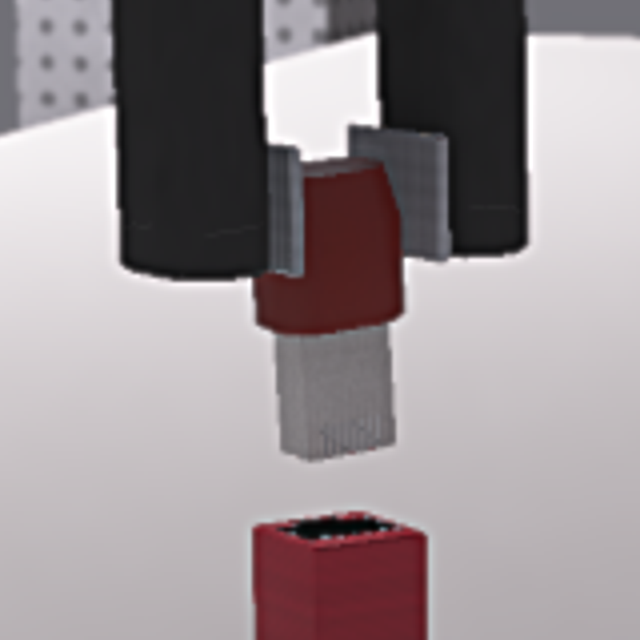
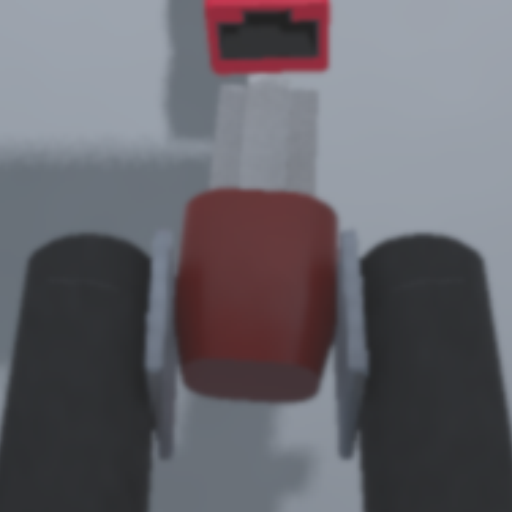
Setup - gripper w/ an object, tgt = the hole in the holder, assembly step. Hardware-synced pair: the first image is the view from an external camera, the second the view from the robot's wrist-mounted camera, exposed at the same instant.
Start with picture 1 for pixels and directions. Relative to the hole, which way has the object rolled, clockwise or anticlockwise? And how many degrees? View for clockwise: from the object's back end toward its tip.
2° clockwise

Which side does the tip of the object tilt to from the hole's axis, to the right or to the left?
right

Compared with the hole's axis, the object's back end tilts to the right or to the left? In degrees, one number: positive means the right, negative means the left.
-3

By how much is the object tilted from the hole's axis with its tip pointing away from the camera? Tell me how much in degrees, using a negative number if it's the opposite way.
2

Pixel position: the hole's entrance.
(339, 528)

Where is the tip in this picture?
(338, 449)

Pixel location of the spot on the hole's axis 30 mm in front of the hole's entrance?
(338, 269)

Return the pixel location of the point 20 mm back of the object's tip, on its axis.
(328, 278)

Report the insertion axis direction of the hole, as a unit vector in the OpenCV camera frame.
[-0.01, 0.97, 0.22]

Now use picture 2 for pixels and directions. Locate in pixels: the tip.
(269, 101)

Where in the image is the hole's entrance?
(268, 40)

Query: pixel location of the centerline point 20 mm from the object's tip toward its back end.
(258, 260)

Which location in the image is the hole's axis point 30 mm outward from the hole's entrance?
(271, 267)

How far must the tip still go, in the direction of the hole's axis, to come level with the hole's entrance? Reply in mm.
9.2 mm

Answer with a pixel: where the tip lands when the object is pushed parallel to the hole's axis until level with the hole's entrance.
(268, 39)

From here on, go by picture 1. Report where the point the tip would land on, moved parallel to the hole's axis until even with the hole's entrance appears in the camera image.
(339, 528)
